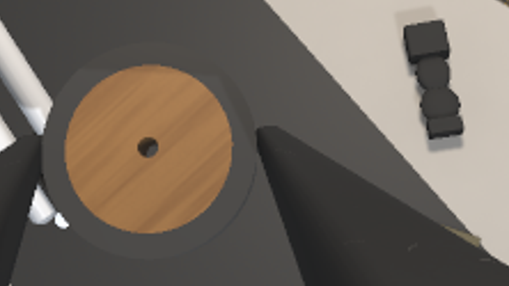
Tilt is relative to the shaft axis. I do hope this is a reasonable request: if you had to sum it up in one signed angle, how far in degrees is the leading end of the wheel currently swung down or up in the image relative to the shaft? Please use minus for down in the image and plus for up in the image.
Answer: -17°

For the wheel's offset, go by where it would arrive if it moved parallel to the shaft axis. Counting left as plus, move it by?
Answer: 22.8 mm

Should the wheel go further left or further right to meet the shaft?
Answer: left

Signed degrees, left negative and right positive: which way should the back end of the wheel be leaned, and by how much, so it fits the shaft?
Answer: +8°

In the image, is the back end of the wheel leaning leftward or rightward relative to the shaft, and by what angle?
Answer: Leftward, 8°

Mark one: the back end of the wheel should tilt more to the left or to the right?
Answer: right

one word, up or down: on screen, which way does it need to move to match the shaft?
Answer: down

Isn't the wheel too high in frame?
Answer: Yes

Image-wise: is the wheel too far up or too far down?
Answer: Too far up
